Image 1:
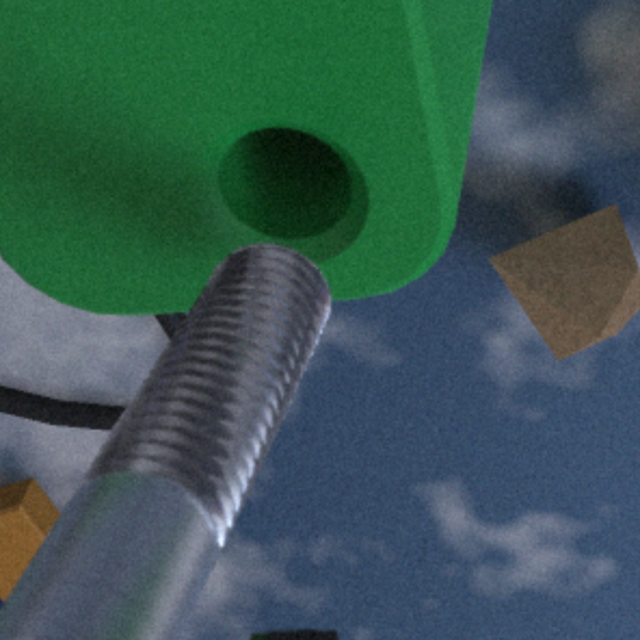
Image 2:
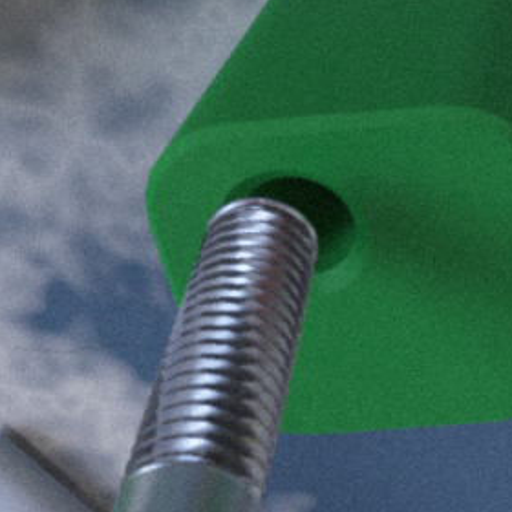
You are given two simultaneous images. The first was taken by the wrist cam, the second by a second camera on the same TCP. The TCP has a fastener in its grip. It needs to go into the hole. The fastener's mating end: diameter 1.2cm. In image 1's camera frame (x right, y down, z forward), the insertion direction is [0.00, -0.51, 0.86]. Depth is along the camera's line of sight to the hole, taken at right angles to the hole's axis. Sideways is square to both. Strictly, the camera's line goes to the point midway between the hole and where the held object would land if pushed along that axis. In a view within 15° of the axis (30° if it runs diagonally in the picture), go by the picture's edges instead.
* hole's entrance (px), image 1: (281, 195)
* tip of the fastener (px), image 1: (273, 293)
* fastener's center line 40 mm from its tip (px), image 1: (119, 574)
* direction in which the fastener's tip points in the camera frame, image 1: [0.06, -0.39, 0.92]
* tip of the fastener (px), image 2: (263, 238)
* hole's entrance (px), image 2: (294, 235)
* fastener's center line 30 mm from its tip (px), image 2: (203, 453)
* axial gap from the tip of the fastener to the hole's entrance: 9.0 mm
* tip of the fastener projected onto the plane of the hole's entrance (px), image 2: (284, 196)
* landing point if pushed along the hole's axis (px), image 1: (290, 239)

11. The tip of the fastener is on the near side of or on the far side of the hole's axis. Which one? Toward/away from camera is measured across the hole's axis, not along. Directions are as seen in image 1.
far side

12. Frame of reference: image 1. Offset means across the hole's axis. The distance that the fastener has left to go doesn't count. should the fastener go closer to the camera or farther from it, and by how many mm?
closer to the camera, 4.8 mm

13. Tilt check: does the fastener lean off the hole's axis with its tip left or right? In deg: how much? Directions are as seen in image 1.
right, 6.0°

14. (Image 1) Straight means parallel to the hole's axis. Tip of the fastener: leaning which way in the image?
Right

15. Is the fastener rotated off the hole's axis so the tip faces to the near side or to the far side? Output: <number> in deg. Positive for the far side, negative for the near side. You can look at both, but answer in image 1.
+5.7

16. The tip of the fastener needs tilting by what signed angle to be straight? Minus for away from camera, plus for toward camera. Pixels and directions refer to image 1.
+5.7°

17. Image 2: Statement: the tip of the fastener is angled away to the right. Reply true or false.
false

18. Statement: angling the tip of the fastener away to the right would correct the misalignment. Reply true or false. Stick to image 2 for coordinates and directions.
true
